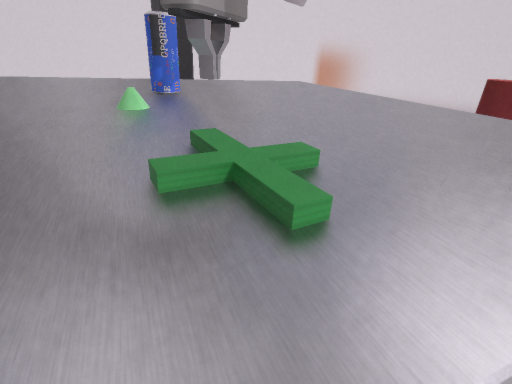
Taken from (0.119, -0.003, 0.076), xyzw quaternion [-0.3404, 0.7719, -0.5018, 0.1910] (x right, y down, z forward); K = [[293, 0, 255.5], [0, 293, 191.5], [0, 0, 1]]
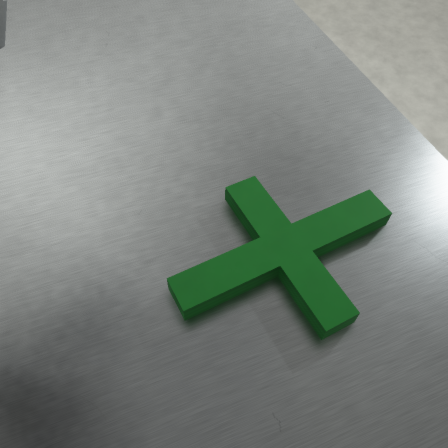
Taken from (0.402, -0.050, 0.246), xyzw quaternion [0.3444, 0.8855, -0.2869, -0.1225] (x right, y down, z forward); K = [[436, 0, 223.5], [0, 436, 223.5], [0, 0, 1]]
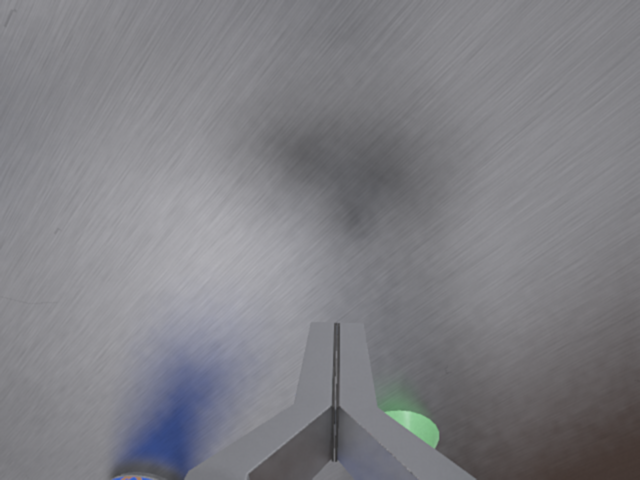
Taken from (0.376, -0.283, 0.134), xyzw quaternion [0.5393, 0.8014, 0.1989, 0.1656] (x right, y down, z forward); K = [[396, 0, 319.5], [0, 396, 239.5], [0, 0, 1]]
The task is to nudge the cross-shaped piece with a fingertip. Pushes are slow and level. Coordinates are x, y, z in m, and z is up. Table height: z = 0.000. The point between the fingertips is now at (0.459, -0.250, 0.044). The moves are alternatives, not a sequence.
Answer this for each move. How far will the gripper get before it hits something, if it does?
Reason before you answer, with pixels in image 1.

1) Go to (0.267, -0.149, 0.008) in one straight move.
Path of the gripper's tip: (210, 78) to (255, 156)
Height above the table: 0.044 m to 0.008 m
After 0.186 m, a finger hits the cross-shaped piece at (230, 136).
Answer: About 0.186 m

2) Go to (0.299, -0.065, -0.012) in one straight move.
Path of the gripper's tip: (210, 78) to (126, 197)
Height above the table: 0.044 m to -0.012 m
After 0.196 m, a finger hits the table at (167, 157).
Answer: About 0.196 m
